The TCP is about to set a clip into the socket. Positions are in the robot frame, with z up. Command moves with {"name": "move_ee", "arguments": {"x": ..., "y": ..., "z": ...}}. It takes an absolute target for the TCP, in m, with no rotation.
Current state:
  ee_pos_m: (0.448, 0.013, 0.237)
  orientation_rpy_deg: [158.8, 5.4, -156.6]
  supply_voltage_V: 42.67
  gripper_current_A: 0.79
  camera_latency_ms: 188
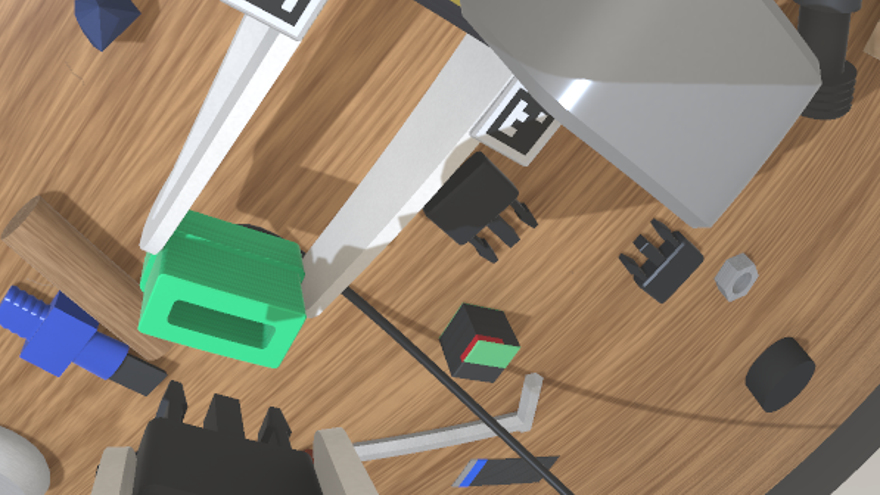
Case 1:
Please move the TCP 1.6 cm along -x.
{"name": "move_ee", "arguments": {"x": 0.432, "y": 0.013, "z": 0.237}}
